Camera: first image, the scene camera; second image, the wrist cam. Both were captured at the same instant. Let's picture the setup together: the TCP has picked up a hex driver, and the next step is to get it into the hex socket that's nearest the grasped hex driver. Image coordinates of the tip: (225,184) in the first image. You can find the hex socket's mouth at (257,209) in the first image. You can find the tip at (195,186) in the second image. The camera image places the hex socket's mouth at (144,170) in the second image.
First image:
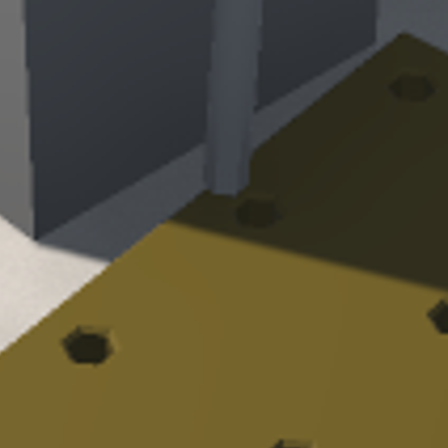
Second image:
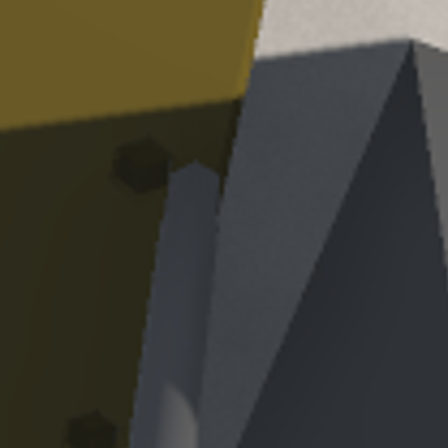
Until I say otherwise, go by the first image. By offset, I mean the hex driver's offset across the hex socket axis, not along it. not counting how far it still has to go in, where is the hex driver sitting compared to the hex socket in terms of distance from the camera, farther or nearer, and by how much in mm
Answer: farther, 3.8 mm

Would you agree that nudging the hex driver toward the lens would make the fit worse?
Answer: No

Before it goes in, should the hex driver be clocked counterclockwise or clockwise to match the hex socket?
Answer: clockwise
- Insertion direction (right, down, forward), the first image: [-0.03, 0.73, 0.69]
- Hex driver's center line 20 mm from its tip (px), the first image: (233,71)
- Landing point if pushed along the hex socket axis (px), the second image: (195,181)
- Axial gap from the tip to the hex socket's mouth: 0.0013 m
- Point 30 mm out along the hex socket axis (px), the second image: (135,297)

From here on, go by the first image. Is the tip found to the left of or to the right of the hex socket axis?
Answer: Left

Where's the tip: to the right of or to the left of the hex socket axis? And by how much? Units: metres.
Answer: Left, 0.0044 m
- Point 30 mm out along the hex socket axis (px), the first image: (258,40)

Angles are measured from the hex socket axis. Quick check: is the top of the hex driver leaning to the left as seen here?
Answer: No.
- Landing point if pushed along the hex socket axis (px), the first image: (225,191)
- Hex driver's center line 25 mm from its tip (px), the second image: (180,300)
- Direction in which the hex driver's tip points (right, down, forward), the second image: [0.09, -0.67, 0.74]
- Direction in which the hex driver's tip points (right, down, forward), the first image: [-0.08, 0.73, 0.67]

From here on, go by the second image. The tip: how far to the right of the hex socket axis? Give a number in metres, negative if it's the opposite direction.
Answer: +0.0057

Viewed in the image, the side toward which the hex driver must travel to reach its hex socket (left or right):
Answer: Left
